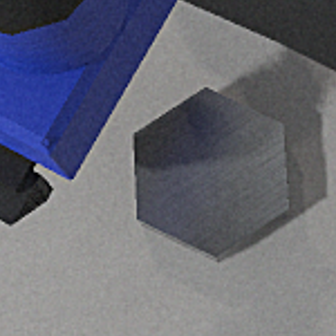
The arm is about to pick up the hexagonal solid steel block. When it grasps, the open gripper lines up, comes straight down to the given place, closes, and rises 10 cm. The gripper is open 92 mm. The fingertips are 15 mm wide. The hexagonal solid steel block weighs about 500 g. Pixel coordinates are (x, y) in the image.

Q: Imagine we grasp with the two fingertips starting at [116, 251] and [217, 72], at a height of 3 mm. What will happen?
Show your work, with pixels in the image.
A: Way in: clear.
The fingers overlap it by 14 mm from their tips.
Width at the pads: 65 mm
Once gripped, the pads press on it head-on.
Weight: about 500 g
Center of mass: [211, 175], 21 mm horizontally from the middle of where it's gripped
The pads can hold that.
Answer: It's held firmly, and lifts cleanly.
